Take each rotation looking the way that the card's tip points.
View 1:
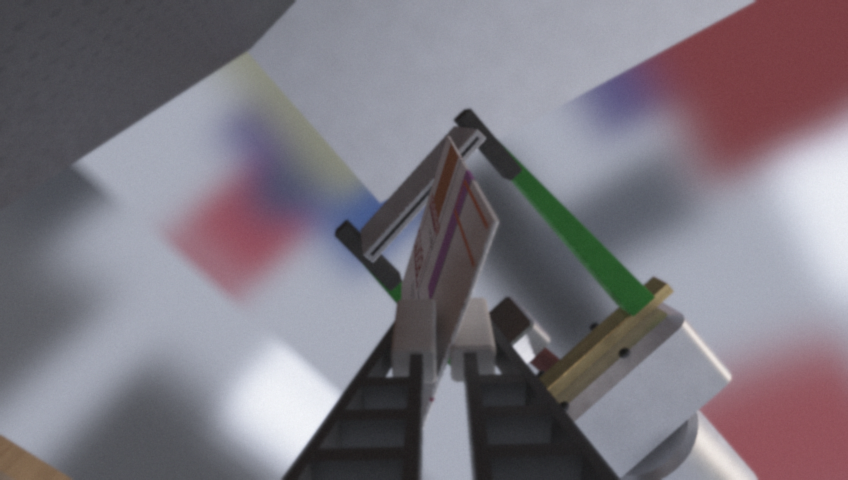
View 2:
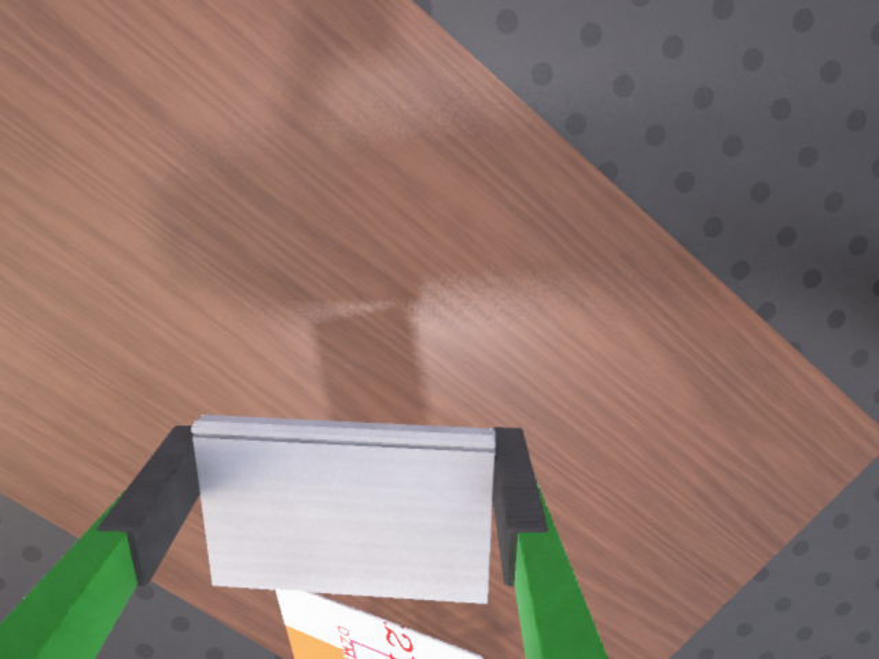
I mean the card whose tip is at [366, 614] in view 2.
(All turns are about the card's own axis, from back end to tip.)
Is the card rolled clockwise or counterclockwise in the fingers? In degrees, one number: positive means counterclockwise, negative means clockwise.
-19
